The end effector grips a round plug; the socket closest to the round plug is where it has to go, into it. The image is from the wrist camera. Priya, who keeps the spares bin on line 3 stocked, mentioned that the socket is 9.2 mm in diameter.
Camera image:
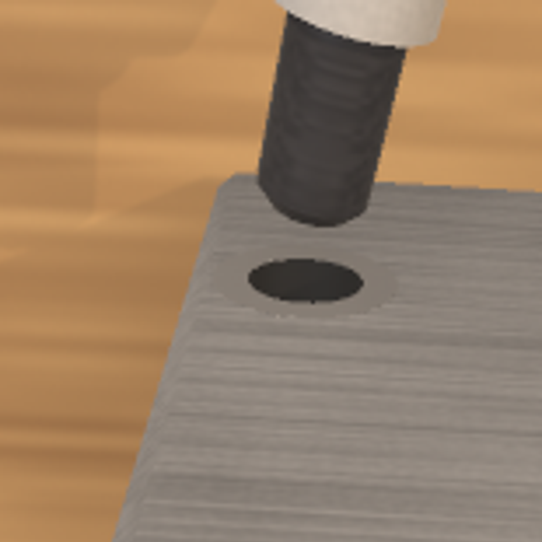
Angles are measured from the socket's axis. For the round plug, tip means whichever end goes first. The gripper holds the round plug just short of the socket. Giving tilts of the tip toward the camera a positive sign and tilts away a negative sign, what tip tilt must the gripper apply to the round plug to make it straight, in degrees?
+5°

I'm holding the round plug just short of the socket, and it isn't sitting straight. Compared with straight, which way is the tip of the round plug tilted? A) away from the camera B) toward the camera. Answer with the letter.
A

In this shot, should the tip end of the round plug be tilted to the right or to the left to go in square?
It should be tilted to the right.
